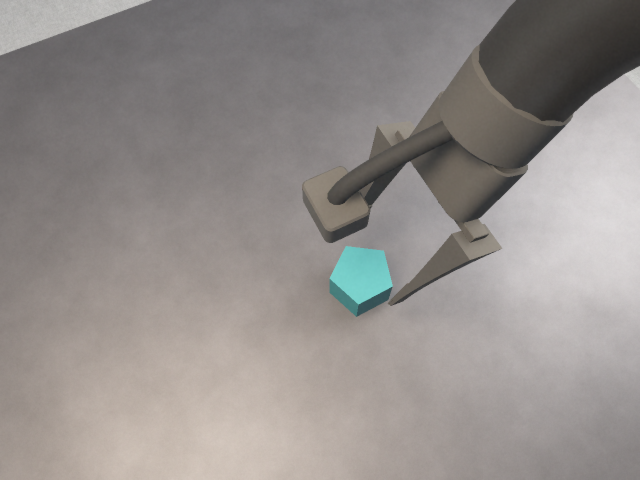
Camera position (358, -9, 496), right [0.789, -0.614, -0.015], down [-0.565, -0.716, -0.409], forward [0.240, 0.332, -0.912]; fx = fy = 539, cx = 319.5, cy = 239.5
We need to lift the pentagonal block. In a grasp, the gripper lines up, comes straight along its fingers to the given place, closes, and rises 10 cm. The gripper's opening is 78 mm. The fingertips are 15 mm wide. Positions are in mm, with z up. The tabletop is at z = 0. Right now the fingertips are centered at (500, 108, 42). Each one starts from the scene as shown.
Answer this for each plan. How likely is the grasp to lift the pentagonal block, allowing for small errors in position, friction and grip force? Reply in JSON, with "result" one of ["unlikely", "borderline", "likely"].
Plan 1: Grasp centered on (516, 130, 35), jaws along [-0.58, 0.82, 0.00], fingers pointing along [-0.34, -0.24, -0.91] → {"result": "unlikely"}
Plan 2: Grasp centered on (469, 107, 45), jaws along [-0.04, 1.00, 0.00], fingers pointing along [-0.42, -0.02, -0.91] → {"result": "borderline"}
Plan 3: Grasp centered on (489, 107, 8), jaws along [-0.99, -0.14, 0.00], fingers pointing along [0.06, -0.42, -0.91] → {"result": "likely"}
